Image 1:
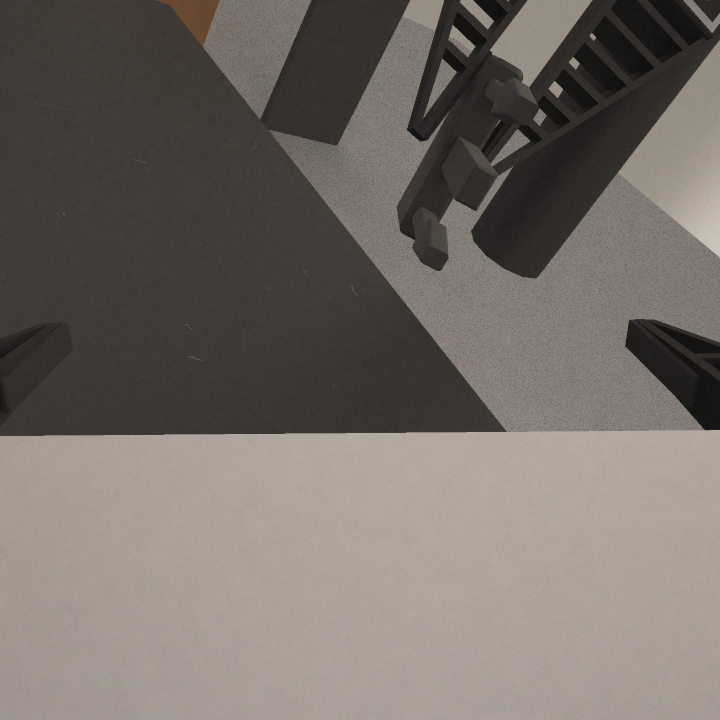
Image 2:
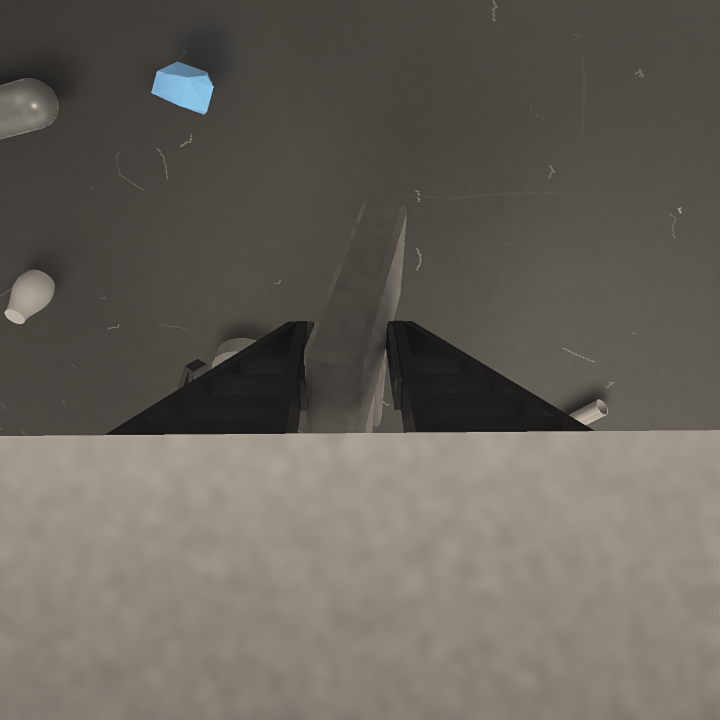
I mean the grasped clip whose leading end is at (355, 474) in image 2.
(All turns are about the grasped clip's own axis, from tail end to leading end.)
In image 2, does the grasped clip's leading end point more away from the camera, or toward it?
away
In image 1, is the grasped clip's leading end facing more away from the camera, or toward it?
toward
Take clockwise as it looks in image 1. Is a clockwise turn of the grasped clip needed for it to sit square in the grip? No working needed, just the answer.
yes
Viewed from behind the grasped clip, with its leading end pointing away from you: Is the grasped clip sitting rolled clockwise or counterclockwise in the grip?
clockwise
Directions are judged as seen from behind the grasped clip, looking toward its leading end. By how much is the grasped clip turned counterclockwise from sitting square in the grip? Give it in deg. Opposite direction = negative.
-12
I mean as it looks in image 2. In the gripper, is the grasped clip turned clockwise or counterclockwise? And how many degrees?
clockwise, 12°
